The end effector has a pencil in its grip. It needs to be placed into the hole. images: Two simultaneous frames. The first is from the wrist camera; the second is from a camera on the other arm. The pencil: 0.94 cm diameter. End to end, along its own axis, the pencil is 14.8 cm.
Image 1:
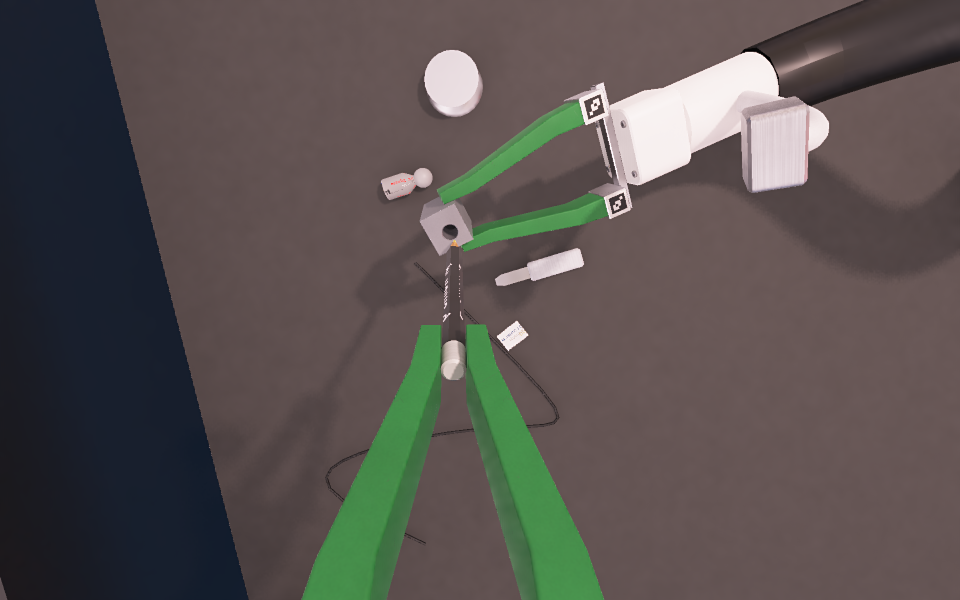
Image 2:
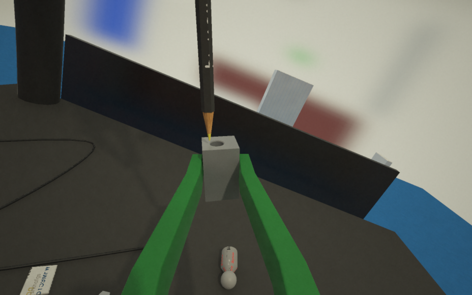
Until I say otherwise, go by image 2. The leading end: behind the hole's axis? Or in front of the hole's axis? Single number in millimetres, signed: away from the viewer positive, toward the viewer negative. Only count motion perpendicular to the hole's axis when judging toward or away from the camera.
-1
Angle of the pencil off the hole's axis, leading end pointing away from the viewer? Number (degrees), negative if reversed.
0
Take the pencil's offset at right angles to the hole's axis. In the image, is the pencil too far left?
Yes
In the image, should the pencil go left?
No
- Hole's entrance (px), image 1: (450, 232)
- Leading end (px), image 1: (454, 240)
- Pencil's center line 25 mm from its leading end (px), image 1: (454, 253)
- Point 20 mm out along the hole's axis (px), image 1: (449, 242)
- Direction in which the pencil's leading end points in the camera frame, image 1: [-0.05, -0.44, 0.90]
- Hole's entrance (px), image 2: (216, 143)
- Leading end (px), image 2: (209, 140)
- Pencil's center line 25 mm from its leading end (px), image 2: (207, 107)
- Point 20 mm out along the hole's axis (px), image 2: (215, 118)
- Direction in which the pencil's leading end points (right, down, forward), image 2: [-0.01, 0.91, 0.41]
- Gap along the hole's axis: 3 mm
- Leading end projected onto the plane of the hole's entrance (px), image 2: (209, 143)
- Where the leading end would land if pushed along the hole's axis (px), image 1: (454, 239)
